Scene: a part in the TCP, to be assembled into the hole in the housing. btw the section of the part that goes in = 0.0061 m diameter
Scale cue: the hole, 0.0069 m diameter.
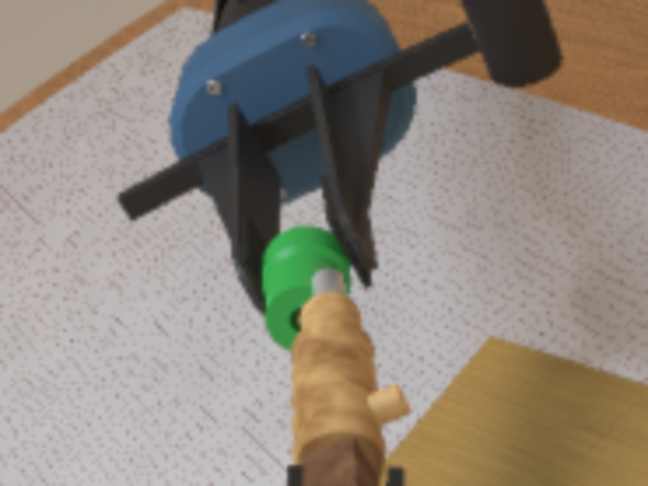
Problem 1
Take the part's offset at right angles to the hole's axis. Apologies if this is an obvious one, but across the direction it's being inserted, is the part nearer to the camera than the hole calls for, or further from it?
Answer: nearer
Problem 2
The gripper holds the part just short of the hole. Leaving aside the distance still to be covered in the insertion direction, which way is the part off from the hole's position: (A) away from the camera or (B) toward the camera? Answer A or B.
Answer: B
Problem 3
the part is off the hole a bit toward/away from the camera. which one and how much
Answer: toward, 18.7 mm
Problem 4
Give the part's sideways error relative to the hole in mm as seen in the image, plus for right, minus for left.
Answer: +4.5 mm
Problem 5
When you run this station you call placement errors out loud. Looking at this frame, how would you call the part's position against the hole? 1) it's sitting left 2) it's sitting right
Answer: 2
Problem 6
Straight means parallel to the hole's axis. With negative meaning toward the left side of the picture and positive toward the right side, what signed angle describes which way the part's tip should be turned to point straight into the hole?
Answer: +2°
